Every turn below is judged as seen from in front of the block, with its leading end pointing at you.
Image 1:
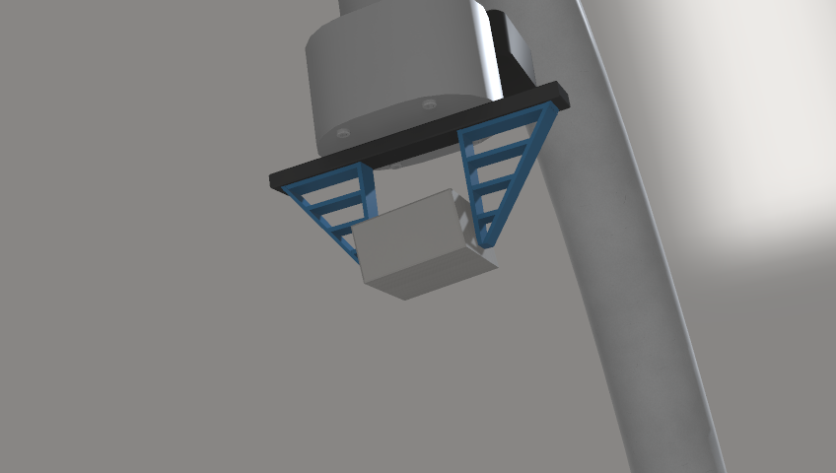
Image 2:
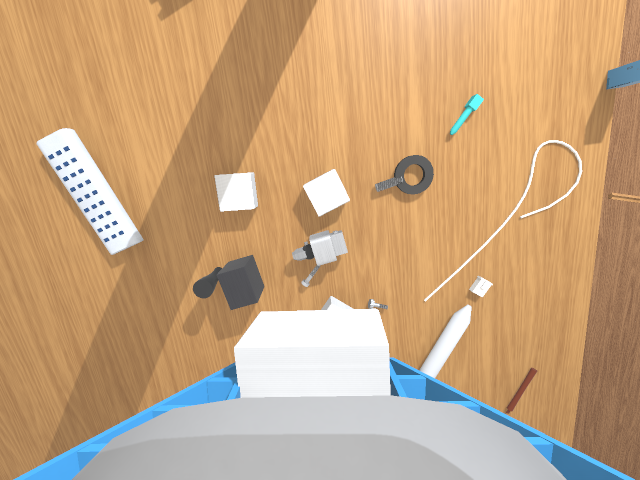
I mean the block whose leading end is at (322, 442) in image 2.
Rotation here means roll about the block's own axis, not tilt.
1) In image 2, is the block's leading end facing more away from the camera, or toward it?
away

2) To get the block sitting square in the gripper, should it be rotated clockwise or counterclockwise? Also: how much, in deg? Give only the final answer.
6° clockwise

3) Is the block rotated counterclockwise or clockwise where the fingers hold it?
counterclockwise
